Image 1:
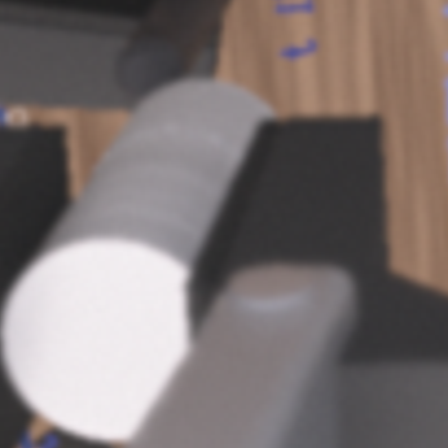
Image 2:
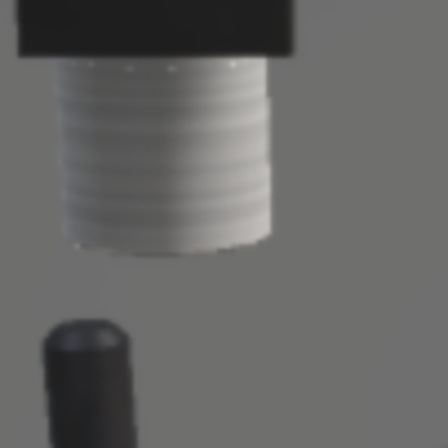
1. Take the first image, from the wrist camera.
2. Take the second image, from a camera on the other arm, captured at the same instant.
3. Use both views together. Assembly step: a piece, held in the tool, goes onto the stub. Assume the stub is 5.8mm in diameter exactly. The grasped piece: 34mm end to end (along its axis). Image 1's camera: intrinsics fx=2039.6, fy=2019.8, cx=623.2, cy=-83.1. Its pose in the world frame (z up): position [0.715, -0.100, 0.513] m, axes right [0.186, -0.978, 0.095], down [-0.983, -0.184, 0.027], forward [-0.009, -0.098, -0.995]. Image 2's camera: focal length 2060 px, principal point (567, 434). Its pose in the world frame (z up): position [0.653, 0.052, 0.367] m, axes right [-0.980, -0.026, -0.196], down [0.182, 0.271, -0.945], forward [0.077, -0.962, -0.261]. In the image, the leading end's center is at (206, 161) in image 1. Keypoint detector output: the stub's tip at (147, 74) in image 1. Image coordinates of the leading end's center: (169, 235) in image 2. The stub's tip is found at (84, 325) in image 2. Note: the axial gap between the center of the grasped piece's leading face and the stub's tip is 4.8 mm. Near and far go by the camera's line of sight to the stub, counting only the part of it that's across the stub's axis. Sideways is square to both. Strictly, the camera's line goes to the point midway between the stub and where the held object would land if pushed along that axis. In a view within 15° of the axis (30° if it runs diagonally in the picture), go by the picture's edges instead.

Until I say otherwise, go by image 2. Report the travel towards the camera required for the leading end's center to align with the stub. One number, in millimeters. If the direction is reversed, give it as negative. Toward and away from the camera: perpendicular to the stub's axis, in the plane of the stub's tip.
5.0
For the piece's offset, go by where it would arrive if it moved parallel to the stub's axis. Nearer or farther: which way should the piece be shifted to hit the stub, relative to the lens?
Nearer
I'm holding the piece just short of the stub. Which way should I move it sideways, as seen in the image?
Left.
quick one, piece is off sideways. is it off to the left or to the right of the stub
to the right
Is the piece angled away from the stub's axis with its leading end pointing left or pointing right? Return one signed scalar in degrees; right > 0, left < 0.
-1
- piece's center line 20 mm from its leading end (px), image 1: (155, 257)
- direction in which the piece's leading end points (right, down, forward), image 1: [-0.02, -0.23, 0.97]
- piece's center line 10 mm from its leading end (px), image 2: (162, 89)
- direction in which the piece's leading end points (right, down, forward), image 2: [-0.01, 0.95, 0.30]
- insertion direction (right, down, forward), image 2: [0.01, 0.96, 0.29]
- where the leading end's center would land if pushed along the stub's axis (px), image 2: (174, 304)
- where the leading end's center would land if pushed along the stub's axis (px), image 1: (215, 142)
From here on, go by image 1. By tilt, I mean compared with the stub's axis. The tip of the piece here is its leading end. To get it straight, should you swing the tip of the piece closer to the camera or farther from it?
farther
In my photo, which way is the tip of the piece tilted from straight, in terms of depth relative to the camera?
Toward the camera
